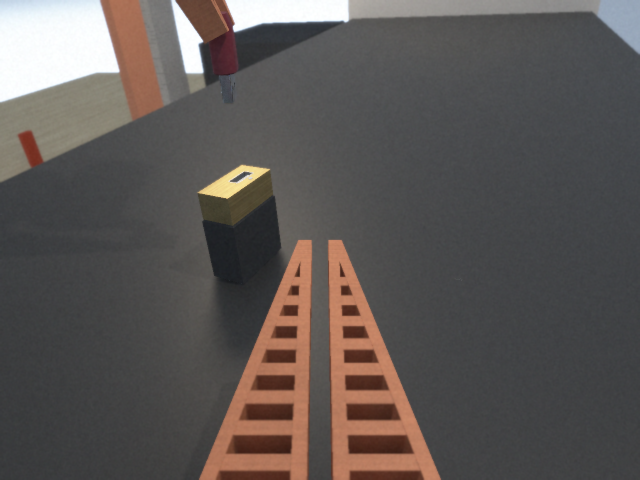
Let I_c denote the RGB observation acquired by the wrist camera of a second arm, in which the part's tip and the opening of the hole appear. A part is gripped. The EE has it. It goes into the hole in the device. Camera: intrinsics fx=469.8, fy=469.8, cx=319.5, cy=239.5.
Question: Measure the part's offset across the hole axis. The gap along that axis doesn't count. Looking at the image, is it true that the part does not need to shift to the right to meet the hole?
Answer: Yes

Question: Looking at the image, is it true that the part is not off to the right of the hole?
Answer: No
